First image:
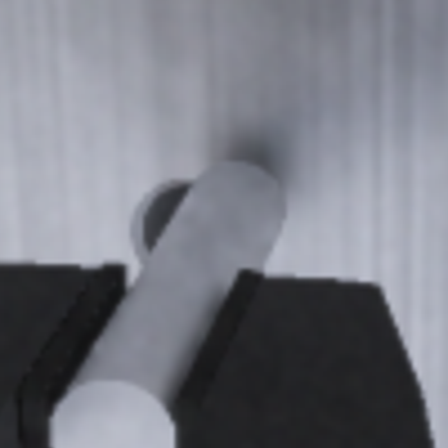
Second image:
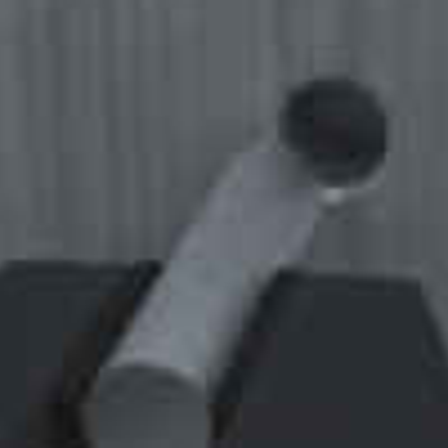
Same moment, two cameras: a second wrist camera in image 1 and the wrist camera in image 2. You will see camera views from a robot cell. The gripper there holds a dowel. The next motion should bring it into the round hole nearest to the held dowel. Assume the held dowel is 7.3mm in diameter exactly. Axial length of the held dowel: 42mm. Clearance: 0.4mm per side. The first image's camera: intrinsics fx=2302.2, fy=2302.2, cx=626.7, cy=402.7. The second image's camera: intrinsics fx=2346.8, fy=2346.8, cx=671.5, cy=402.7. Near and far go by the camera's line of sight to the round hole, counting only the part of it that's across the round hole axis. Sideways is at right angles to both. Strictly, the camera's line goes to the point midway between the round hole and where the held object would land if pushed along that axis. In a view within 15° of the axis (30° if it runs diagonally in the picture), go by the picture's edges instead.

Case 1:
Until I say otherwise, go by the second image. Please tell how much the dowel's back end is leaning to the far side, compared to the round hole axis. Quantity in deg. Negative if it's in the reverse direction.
+2

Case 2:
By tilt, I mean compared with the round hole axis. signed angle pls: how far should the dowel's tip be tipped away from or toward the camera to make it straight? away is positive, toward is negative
+2°

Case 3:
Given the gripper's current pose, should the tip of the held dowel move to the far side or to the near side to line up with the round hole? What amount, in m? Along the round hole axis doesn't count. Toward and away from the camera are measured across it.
0.0050 m to the near side

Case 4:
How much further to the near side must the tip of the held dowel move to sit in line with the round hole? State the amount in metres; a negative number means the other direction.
+0.0050
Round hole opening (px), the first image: [193, 237]
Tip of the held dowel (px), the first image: [237, 207]
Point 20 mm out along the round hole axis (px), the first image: [135, 346]
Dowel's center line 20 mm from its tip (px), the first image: [185, 304]
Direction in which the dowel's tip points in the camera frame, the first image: [0.02, -0.40, 0.92]
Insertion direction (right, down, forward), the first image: [0.03, -0.43, 0.90]
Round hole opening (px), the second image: [331, 137]
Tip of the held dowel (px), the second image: [274, 190]
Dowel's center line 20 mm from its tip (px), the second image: [221, 287]
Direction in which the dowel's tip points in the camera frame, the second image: [0.02, -0.40, 0.92]
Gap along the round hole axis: 0.0024 m
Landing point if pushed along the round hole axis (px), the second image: [279, 182]
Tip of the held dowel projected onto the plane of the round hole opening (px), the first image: [243, 196]

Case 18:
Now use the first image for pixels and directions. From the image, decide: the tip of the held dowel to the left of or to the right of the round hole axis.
Right

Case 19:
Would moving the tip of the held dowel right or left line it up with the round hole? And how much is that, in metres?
0.0019 m left
